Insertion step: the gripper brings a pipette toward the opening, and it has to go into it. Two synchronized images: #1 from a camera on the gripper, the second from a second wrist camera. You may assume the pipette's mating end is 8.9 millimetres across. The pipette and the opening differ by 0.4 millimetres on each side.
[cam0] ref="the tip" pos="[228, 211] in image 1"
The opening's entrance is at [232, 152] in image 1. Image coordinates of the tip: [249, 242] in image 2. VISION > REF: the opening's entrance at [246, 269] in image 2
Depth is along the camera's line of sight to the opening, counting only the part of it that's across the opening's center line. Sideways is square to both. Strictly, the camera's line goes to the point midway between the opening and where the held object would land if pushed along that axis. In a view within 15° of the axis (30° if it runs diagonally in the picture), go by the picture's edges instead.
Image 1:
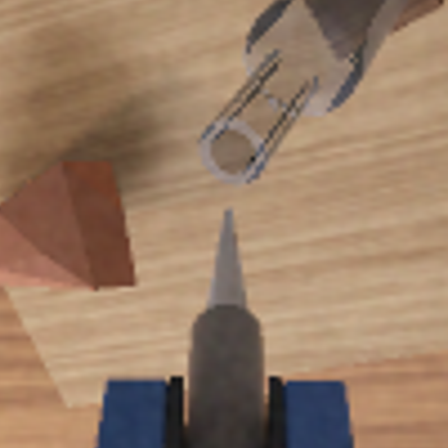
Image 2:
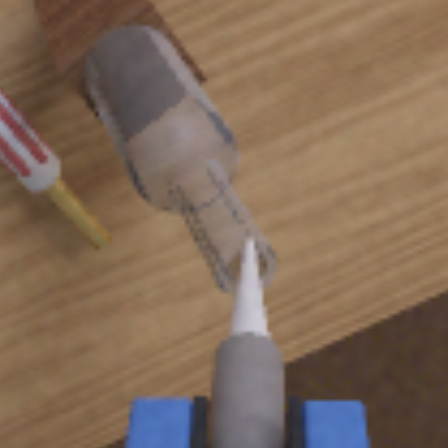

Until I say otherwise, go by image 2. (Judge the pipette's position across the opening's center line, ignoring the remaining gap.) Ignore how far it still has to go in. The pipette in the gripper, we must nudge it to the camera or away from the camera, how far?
Away from the camera, 9.8 mm.

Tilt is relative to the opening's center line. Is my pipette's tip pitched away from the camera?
Yes.

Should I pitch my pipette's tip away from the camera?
No.

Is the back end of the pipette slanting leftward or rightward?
It slants leftward.

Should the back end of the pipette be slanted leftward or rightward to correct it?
It should be slanted rightward.

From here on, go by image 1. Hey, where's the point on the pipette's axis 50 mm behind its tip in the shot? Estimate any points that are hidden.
[226, 342]

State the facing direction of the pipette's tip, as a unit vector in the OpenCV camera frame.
[0.01, -0.56, 0.83]

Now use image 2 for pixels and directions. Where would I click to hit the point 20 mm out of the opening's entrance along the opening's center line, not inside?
[271, 313]

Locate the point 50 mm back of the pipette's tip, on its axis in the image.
[248, 368]

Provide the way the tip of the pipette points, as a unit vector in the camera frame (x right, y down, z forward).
[0.01, -0.56, 0.83]

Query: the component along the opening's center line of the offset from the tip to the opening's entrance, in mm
6.7 mm

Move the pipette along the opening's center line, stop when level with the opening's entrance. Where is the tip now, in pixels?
[241, 229]

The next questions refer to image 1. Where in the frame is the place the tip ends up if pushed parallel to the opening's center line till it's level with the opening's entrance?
[237, 198]
